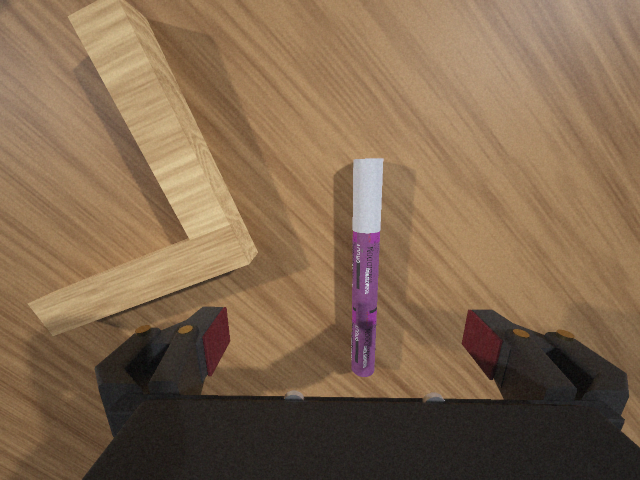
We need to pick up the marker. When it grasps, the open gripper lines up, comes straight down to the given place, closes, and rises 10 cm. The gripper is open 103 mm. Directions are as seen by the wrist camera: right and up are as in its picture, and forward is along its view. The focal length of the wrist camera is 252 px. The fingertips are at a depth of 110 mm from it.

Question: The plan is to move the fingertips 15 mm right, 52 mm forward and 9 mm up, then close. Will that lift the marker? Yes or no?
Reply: Yes

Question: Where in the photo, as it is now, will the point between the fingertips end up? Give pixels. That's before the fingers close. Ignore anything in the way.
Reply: [360, 283]

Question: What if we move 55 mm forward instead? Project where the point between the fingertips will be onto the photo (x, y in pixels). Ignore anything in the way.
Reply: [337, 297]

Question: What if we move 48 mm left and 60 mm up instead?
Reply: [235, 187]

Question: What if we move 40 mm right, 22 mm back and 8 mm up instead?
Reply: [468, 324]

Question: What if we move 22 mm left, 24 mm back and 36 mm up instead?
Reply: [289, 242]

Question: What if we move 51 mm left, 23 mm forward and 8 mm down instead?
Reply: [245, 325]

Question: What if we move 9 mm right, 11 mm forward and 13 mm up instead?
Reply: [361, 291]

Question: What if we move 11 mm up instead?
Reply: [345, 300]

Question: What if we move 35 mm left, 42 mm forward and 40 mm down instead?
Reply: [280, 368]
